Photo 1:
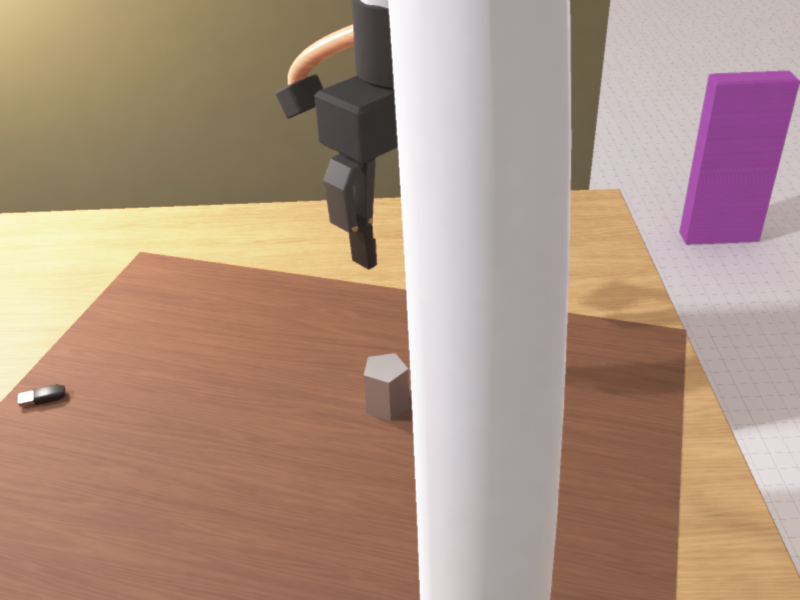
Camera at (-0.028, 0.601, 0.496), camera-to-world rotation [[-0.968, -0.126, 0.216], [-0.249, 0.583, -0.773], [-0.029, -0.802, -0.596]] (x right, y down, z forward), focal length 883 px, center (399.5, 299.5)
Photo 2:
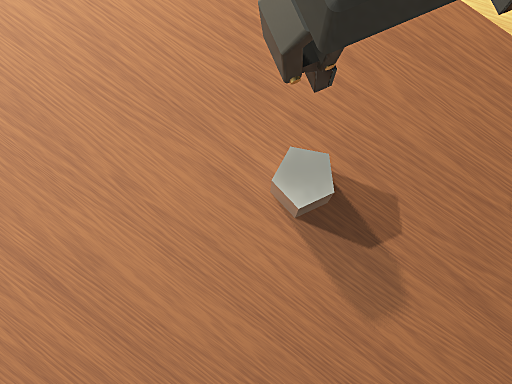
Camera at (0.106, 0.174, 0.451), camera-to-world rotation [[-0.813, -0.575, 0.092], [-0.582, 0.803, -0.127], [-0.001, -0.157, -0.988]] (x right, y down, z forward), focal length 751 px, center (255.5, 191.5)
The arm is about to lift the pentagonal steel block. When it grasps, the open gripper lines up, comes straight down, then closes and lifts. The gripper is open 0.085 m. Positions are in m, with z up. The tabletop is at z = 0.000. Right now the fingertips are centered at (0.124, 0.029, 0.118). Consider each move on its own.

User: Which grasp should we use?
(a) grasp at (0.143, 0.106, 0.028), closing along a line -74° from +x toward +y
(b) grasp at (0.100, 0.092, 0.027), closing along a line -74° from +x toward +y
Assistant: (a)

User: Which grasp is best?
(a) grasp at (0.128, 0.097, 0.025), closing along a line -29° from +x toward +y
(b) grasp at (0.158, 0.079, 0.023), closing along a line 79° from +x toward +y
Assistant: (a)

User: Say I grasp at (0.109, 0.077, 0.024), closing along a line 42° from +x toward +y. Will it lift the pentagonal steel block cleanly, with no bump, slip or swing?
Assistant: No

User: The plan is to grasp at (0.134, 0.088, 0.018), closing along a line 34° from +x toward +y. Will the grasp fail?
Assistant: No

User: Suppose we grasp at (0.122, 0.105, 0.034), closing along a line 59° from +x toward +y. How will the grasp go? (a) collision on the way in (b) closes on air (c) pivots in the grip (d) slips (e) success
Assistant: e

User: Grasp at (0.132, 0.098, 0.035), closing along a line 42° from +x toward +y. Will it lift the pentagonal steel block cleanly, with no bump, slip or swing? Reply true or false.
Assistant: true

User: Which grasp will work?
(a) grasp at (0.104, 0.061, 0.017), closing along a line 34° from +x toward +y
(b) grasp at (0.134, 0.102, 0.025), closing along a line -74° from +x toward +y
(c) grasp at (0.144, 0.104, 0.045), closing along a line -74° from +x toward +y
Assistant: (b)
